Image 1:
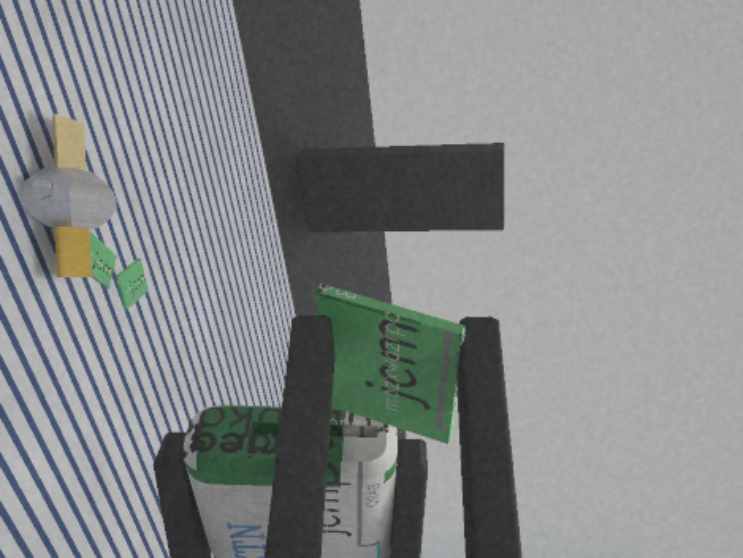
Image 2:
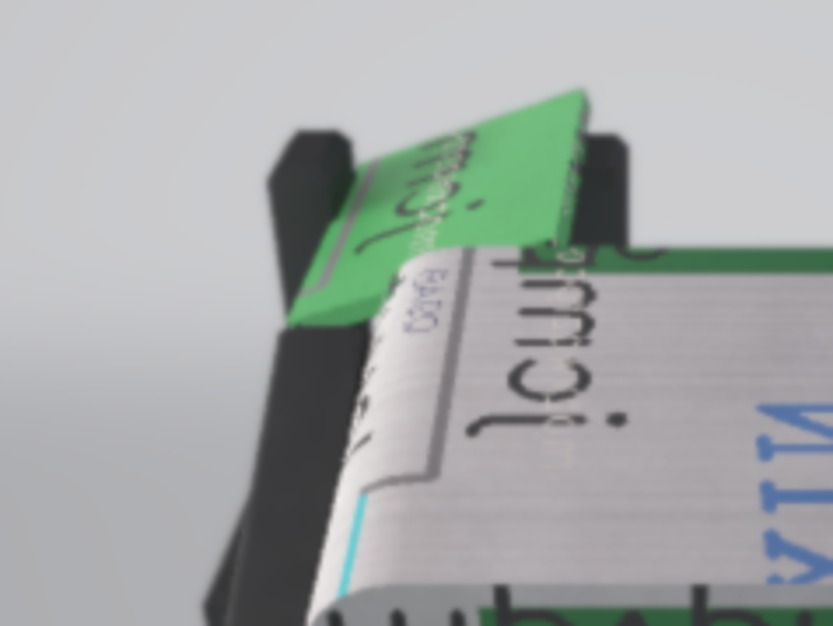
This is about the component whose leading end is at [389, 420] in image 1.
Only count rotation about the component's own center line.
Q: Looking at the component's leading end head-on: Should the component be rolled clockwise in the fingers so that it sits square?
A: Yes
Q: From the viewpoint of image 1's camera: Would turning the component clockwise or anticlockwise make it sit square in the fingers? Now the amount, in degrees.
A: Anticlockwise, 20°
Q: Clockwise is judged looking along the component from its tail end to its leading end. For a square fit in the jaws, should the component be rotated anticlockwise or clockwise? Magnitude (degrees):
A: Anticlockwise, 20°
